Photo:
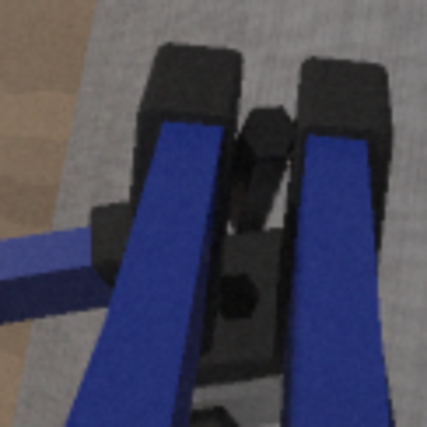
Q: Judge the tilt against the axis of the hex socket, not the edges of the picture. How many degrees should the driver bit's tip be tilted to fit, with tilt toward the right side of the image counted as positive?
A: 2°
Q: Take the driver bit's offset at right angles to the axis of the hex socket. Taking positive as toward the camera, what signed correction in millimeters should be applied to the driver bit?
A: +2 mm
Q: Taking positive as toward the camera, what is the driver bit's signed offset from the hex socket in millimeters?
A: -2 mm
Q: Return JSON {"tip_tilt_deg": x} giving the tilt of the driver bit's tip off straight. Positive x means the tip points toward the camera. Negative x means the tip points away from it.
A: {"tip_tilt_deg": -6}
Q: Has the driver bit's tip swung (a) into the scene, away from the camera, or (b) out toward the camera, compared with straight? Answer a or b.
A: a
